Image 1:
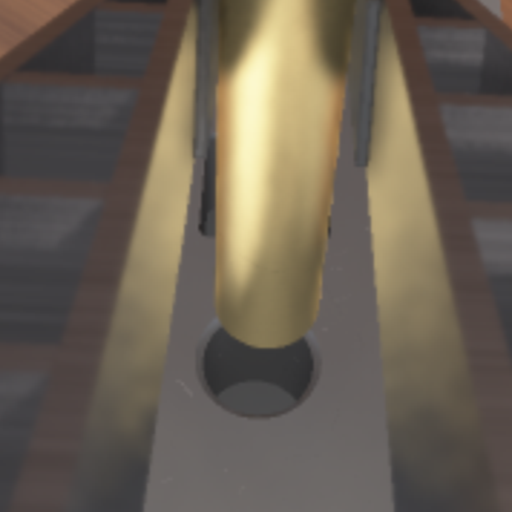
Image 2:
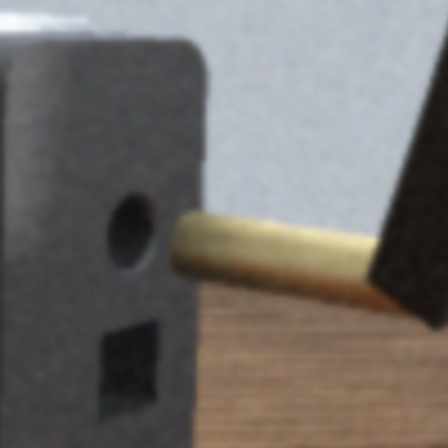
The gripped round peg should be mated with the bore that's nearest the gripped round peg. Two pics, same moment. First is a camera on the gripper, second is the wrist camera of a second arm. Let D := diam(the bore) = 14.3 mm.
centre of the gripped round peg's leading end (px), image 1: (266, 300)
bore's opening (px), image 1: (258, 359)
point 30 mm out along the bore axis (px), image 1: (265, 226)
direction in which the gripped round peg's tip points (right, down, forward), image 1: [-0.03, 0.70, 0.72]
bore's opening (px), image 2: (133, 233)
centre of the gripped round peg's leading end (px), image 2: (189, 245)
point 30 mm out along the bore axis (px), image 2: (265, 254)
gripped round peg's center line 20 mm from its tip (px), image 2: (280, 259)
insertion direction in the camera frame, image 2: [-0.84, -0.12, 0.53]
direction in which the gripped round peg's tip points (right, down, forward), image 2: [-0.84, -0.12, 0.53]
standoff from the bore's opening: 13.7 mm
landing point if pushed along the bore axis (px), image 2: (131, 236)
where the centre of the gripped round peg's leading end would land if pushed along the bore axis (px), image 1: (263, 356)

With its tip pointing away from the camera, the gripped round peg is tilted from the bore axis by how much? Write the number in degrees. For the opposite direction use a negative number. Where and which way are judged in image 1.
0
